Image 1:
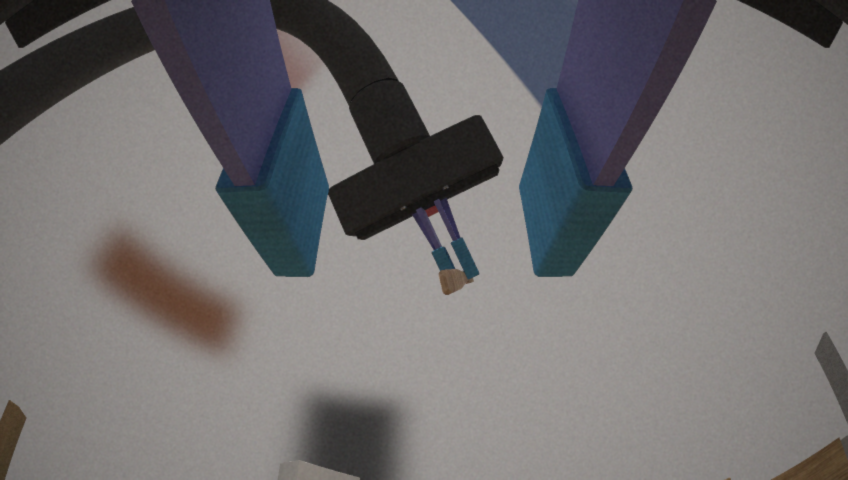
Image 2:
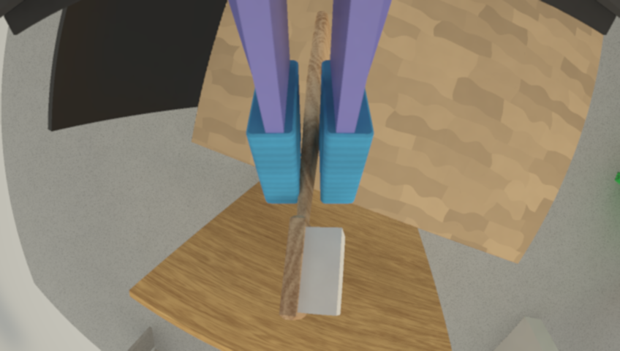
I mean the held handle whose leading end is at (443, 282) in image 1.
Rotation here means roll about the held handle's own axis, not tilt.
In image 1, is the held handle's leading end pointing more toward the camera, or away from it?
toward
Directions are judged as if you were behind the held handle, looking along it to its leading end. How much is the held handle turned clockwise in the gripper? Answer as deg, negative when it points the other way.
-11
